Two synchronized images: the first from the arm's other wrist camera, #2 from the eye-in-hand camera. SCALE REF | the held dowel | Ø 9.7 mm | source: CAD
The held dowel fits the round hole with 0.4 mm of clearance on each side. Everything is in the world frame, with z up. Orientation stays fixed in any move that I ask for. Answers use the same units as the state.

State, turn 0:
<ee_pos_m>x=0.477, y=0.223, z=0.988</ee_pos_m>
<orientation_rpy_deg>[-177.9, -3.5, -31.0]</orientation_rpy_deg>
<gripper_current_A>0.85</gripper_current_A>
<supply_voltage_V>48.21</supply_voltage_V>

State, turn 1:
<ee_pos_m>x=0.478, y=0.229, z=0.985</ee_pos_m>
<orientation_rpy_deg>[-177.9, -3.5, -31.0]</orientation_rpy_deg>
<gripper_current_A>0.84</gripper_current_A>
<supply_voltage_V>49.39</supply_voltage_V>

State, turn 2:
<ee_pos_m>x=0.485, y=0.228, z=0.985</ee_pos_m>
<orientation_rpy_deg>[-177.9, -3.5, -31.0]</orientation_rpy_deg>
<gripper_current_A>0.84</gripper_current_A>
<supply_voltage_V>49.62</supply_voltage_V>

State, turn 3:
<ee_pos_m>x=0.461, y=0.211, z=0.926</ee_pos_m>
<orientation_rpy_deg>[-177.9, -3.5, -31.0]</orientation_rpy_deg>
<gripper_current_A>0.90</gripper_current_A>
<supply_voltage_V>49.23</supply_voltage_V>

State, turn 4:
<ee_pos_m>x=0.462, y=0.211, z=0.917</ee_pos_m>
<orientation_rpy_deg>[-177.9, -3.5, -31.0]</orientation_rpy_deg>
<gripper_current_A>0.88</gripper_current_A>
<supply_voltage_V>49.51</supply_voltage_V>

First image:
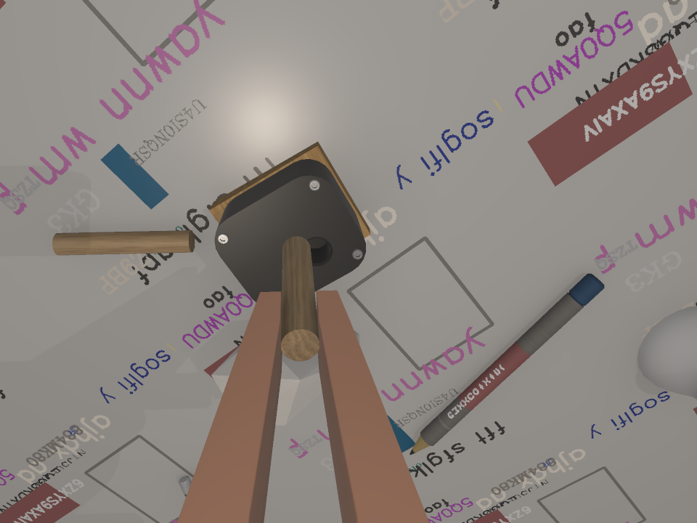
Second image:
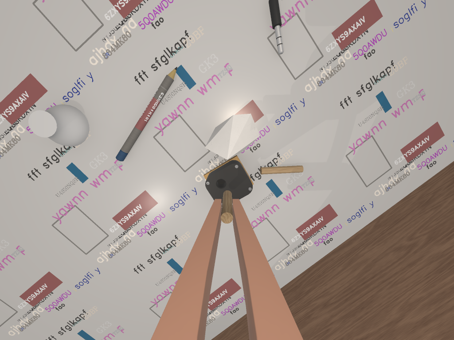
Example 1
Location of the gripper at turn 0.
x=0.477, y=0.223, z=0.988

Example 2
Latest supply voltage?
49.51 V

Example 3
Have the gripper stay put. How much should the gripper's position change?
x=0.000, y=0.000, z=0.000
